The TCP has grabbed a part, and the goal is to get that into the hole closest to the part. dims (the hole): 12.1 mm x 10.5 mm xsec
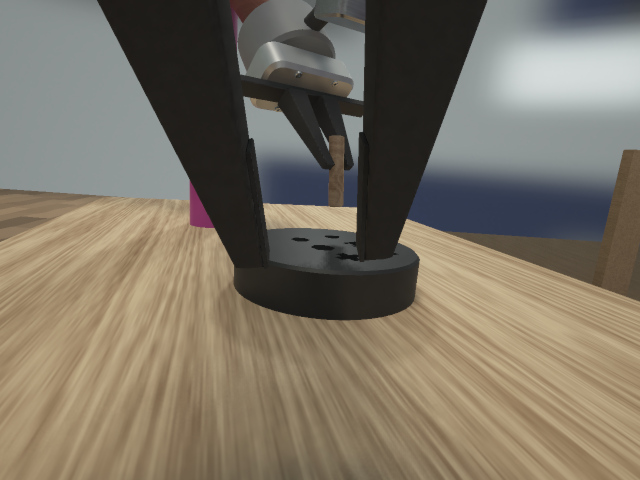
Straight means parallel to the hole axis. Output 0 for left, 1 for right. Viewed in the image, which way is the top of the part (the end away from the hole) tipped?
0
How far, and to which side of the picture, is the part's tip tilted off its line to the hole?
4° to the right
